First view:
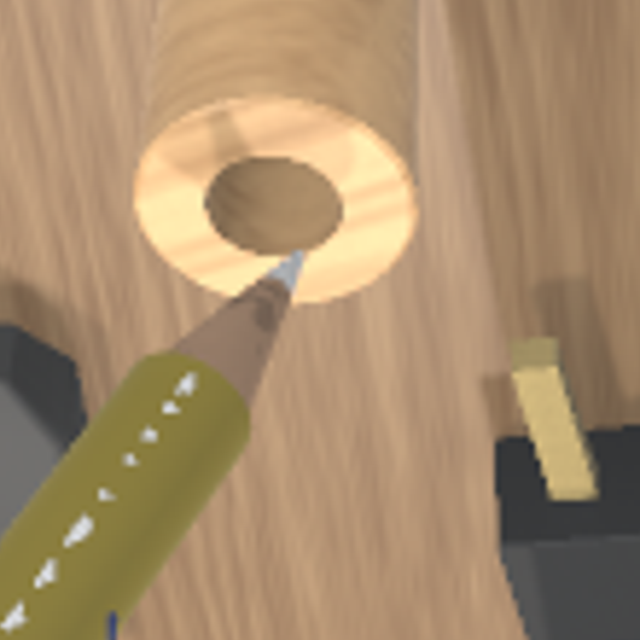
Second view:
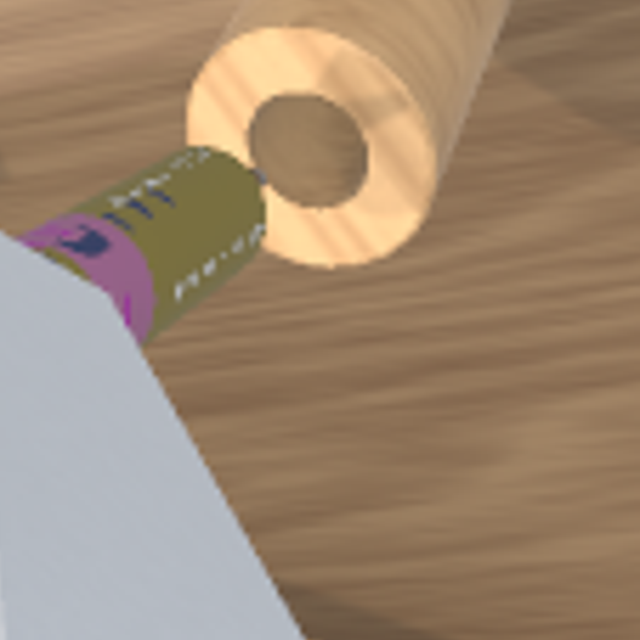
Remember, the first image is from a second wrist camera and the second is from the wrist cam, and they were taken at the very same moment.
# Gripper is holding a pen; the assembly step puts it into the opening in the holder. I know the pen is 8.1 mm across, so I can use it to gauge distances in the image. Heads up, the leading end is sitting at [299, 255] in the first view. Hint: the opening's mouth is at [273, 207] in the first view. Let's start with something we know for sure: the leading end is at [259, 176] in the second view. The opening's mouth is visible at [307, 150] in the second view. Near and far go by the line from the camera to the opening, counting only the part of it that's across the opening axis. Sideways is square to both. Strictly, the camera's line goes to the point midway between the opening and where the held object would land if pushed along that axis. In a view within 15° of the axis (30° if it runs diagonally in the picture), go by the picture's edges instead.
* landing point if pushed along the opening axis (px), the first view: [299, 252]
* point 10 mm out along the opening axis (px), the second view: [272, 221]
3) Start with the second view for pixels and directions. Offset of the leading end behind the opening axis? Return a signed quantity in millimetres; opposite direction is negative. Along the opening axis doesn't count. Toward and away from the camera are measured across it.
+3.6
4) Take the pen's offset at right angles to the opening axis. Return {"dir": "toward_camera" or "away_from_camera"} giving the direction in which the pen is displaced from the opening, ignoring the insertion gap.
{"dir": "away_from_camera"}
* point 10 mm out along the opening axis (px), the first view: [265, 314]
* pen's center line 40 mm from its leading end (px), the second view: [118, 268]
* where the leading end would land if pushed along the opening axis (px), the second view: [261, 174]
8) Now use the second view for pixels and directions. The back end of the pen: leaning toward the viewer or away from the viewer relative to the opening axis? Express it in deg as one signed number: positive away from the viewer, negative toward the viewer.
-20
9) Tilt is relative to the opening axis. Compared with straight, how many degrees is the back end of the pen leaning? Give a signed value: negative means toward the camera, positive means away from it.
-20°
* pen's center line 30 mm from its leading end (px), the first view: [98, 531]
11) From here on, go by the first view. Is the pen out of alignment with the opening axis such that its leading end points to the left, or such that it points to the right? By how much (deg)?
right, 20 degrees
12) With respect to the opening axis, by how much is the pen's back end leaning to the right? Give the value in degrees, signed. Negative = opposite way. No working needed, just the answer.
-20
